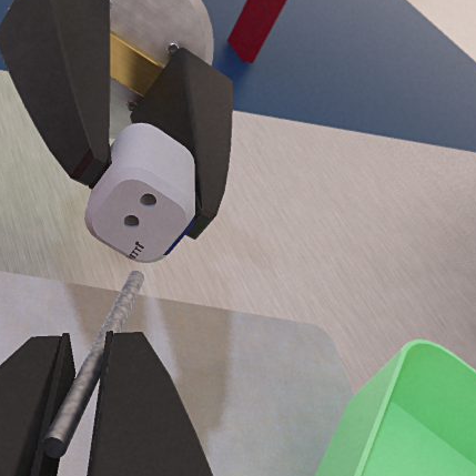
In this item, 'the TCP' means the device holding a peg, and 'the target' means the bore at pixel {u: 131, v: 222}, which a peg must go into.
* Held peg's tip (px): [136, 277]
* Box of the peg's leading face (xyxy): [128, 270, 144, 285]
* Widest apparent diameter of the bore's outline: 16 px
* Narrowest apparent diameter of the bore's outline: 14 px
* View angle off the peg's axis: 28°
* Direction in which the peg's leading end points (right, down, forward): [0.10, -0.36, 0.93]
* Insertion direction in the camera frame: [-0.02, -0.51, 0.86]
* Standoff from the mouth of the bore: 22.5 mm
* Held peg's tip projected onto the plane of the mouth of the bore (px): [142, 231]
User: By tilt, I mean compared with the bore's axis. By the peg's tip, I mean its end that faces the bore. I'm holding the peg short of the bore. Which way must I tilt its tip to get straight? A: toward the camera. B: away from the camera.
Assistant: A
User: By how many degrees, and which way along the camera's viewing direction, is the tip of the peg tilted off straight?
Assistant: 8° away from the camera
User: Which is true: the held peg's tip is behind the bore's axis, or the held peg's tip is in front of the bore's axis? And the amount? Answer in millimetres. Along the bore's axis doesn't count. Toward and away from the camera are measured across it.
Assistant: Behind, 2.6 mm
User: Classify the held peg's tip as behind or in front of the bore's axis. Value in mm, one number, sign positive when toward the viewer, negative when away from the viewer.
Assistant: -2.6
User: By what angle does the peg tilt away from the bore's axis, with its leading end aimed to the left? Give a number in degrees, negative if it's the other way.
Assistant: -9
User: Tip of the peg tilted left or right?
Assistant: Right
